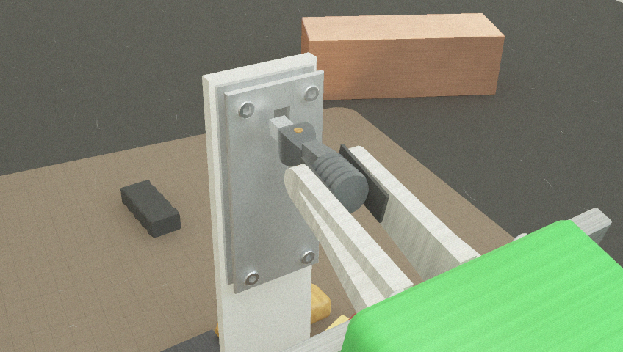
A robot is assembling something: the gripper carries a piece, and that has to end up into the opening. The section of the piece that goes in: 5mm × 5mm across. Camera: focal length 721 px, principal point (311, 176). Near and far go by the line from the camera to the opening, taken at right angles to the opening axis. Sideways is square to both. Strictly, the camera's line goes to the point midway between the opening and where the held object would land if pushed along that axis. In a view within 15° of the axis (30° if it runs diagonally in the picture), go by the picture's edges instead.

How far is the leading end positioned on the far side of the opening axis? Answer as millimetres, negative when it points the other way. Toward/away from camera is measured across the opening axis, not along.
-2.9

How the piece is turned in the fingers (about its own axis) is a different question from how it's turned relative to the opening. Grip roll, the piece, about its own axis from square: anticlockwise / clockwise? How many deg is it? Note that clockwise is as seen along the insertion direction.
0.1° anticlockwise

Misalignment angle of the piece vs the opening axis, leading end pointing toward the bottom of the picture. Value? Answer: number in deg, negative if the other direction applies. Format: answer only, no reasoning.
-3.7

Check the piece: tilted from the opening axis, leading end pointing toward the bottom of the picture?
no
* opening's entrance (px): (282, 116)
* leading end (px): (276, 124)
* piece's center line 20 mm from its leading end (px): (309, 156)
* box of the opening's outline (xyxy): [274, 105, 290, 126]
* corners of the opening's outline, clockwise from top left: (274, 110), (290, 105), (289, 122), (274, 126)
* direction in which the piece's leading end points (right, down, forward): [-0.48, -0.49, 0.73]
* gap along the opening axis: 3.8 mm
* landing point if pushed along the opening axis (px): (270, 119)
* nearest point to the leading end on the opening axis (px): (288, 121)
